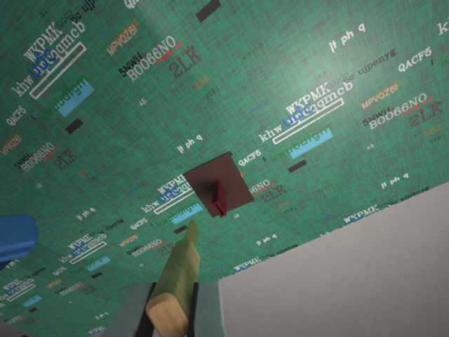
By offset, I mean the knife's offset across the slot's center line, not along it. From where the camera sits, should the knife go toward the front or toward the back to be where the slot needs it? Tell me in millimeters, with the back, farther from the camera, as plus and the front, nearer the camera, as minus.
-10 mm
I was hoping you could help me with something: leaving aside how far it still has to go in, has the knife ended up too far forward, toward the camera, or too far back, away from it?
back
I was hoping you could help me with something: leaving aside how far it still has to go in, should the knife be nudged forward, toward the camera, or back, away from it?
forward
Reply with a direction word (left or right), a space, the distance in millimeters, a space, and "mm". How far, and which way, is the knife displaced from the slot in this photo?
left 22 mm
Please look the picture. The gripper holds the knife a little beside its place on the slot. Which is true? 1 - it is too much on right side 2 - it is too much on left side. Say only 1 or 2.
2
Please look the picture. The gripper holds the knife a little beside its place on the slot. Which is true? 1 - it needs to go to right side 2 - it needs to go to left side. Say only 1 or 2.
1
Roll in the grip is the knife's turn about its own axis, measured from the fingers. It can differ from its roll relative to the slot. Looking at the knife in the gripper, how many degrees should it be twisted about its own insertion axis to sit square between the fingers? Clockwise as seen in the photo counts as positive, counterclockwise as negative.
27.9°
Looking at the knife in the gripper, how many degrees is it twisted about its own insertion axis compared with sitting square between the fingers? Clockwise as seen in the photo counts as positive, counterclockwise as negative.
-27.9°
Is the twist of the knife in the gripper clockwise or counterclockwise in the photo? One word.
counterclockwise
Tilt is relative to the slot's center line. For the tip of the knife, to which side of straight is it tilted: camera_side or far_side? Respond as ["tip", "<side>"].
["tip", "far_side"]
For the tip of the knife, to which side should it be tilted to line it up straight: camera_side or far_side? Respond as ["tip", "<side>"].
["tip", "camera_side"]
